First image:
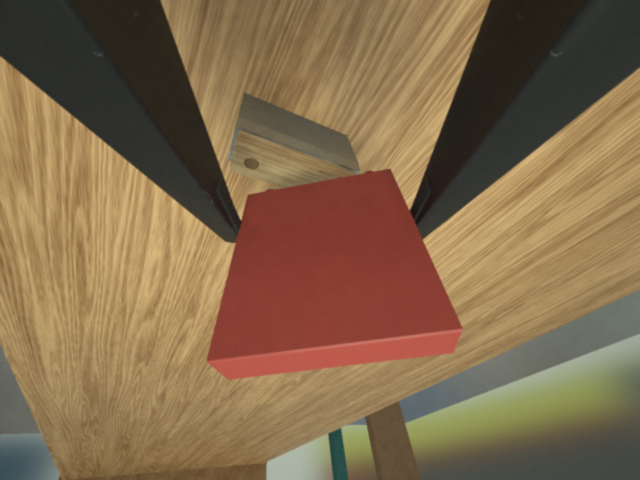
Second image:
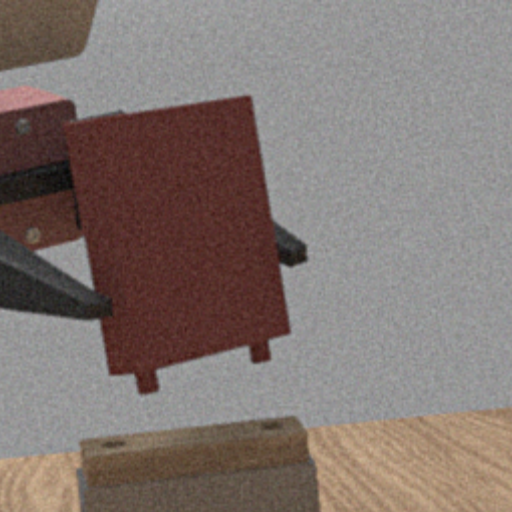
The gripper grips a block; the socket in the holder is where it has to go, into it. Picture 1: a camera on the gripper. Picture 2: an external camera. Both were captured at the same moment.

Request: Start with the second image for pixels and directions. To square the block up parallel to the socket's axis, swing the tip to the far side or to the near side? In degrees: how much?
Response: 8.7 deg to the far side

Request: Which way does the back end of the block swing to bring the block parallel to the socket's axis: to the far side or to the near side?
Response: Near side

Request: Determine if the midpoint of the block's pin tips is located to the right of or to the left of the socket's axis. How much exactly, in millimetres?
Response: 5 mm right

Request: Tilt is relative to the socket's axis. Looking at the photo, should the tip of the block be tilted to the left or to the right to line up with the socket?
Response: To the left.

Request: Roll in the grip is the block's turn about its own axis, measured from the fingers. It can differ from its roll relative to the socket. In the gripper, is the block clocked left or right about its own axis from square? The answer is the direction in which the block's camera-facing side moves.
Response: Right

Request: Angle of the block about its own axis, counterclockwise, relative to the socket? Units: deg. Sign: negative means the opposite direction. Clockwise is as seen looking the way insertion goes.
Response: 35.6

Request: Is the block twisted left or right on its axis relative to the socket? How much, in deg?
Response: 35.6 deg right

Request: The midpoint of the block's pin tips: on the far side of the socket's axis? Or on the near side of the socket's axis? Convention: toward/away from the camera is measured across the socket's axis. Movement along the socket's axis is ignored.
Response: Far side

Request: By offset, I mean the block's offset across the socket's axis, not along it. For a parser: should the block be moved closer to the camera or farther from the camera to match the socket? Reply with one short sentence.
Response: It should be moved closer to the camera.

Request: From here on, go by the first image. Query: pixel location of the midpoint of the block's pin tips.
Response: (319, 185)

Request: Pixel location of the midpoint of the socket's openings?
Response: (296, 178)

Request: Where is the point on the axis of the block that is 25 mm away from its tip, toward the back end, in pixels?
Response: (322, 223)

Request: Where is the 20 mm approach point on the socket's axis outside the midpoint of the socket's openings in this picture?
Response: (295, 209)

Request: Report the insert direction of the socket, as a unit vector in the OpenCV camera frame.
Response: [-0.05, -0.81, 0.58]

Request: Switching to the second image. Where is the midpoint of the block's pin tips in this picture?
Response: (206, 377)

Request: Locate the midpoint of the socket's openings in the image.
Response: (193, 435)

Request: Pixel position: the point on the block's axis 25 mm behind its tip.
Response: (191, 286)

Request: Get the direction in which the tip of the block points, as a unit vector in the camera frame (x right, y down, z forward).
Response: [0.16, 0.97, 0.16]

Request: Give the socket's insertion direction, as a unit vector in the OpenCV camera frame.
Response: [0.05, 0.95, 0.31]

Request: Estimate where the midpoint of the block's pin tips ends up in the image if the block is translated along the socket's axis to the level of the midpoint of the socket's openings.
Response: (210, 421)

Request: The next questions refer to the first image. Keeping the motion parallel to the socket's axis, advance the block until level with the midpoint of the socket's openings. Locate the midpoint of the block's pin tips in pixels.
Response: (318, 165)
